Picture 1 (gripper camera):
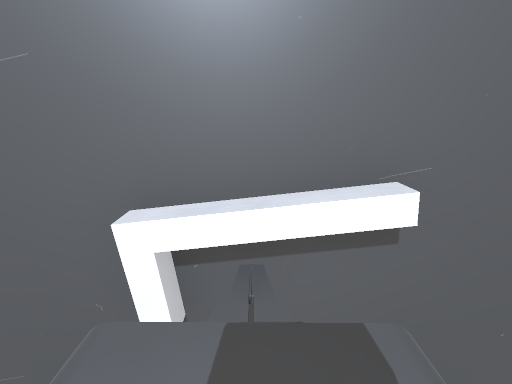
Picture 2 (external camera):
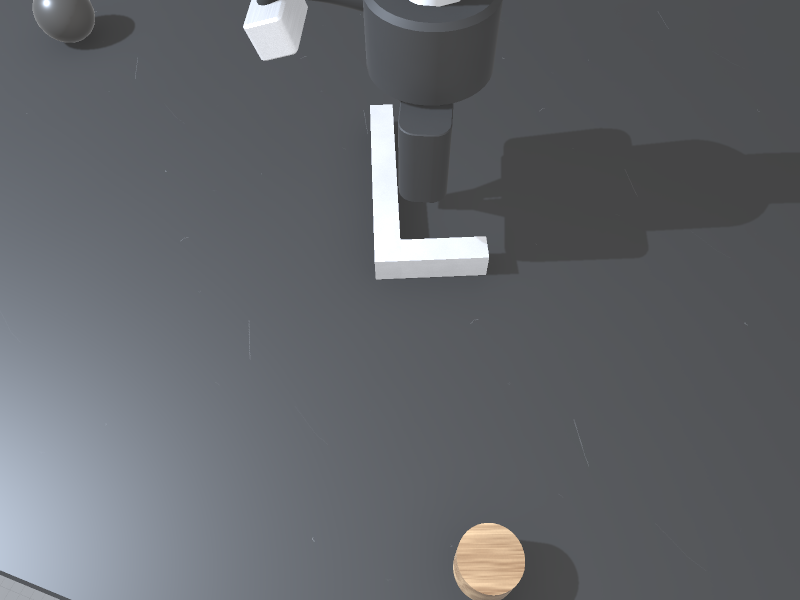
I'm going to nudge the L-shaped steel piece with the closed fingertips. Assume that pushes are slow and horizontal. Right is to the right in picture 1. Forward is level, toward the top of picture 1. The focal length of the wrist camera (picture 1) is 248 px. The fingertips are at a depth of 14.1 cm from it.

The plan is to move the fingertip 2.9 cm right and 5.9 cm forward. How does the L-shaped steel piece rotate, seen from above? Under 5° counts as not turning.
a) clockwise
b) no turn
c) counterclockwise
c

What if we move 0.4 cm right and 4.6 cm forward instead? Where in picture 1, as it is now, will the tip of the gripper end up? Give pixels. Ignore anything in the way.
[259, 189]

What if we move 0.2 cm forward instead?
[251, 264]

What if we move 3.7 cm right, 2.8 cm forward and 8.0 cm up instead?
[410, 364]

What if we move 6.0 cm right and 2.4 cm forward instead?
[361, 228]

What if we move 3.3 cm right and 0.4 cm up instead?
[310, 270]
